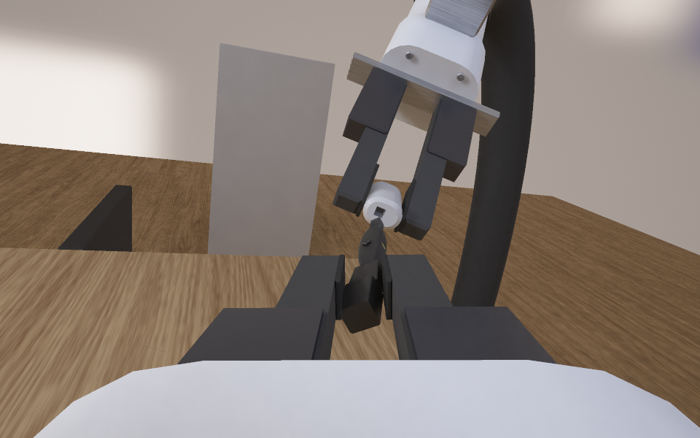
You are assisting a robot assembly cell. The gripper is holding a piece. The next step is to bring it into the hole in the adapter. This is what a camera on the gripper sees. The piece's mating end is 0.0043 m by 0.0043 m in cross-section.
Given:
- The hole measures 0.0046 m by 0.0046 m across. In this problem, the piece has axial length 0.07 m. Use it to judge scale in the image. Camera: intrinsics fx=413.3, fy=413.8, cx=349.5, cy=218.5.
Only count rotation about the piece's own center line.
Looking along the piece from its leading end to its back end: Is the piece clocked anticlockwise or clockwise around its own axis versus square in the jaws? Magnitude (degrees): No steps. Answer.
clockwise, 26 degrees
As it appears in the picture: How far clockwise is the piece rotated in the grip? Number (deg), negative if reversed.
-26
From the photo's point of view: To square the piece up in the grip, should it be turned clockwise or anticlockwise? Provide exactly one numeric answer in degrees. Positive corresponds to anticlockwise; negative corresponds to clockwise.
-26
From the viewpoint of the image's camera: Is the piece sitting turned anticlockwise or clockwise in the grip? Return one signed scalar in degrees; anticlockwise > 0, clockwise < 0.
26
